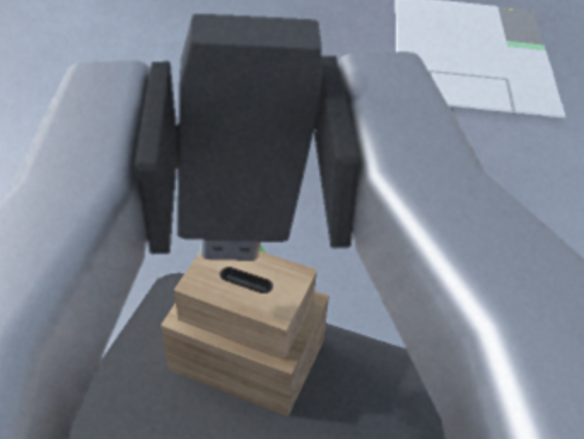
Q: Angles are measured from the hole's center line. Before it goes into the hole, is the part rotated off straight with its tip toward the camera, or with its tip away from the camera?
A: It's rotated with its tip away from the camera.
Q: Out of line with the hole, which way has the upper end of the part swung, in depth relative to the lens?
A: Toward the lens
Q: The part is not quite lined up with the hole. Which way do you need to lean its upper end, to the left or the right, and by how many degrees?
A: To the left, 5°
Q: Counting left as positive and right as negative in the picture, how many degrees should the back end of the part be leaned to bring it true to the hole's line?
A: 5°
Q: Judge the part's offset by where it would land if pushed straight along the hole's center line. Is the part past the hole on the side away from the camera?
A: No
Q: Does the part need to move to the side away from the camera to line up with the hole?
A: Yes
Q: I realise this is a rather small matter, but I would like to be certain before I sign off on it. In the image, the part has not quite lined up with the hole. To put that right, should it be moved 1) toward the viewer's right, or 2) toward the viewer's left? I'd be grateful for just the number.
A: 1
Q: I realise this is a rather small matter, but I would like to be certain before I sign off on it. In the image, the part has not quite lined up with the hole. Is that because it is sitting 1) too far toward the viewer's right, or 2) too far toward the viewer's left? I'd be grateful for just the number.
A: 2
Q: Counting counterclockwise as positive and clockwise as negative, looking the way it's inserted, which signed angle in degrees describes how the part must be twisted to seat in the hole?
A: -25°
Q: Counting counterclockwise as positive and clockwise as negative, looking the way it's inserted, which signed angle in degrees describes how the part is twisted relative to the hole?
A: 25°
